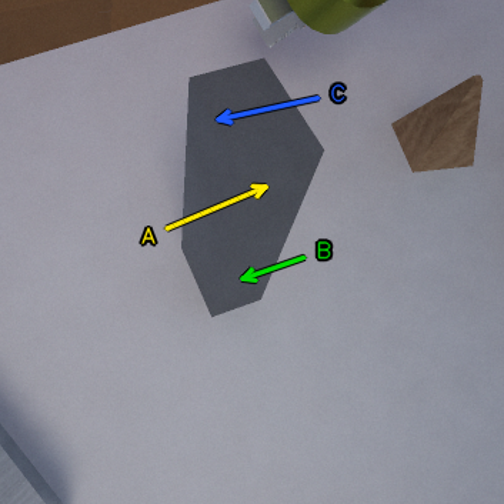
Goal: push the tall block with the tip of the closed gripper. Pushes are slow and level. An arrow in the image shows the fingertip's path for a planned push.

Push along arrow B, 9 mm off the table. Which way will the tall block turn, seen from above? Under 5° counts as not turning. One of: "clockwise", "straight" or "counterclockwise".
clockwise

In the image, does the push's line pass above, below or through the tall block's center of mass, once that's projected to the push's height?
Below it

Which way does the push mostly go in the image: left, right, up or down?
left

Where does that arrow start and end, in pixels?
From (303, 257) to (243, 278)
